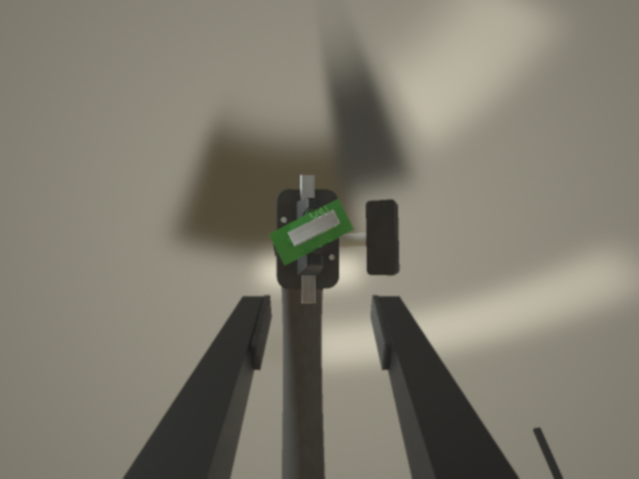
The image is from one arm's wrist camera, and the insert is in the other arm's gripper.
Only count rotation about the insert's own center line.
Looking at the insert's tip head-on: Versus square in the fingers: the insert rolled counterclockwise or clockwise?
Counterclockwise
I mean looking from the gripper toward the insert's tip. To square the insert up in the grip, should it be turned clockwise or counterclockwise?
Counterclockwise
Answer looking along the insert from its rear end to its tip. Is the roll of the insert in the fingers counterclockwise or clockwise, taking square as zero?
Clockwise
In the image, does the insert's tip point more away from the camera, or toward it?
Toward
